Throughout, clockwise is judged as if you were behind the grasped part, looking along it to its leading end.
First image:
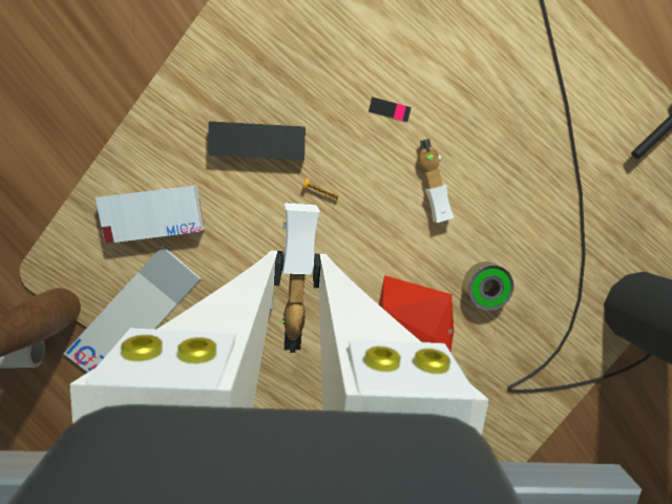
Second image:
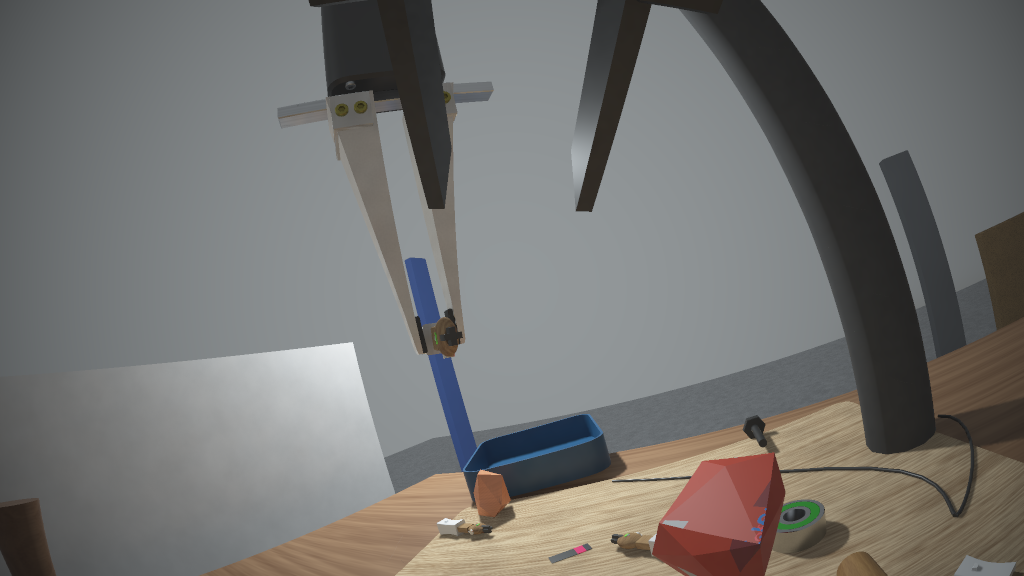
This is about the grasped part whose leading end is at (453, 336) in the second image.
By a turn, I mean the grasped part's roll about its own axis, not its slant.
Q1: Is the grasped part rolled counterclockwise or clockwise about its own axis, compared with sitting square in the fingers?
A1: Counterclockwise
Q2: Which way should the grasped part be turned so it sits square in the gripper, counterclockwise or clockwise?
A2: Clockwise
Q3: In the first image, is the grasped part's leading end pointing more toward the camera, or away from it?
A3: Away
